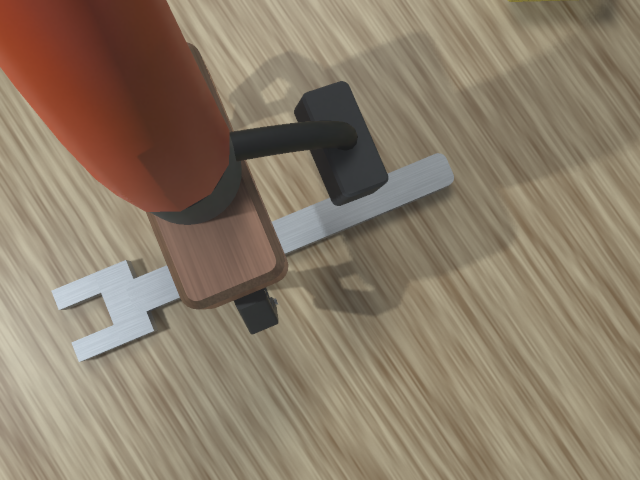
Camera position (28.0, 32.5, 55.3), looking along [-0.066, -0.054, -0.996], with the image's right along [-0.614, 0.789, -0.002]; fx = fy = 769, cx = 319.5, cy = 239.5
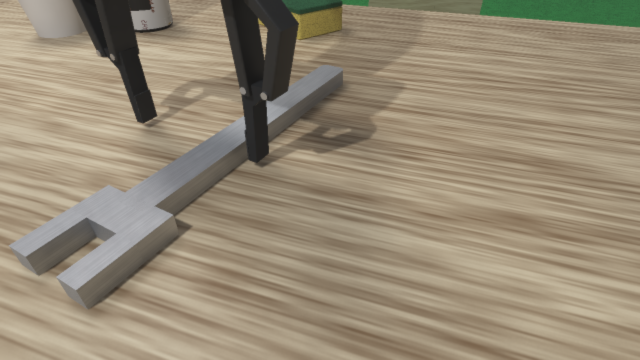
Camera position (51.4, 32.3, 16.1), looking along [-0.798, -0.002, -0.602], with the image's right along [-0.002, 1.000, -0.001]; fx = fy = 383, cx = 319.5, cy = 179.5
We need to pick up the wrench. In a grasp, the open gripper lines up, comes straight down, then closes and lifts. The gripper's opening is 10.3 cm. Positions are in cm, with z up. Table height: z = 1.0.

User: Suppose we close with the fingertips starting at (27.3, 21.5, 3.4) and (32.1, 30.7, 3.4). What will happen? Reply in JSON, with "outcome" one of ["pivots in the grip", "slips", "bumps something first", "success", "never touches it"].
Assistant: {"outcome": "never touches it"}
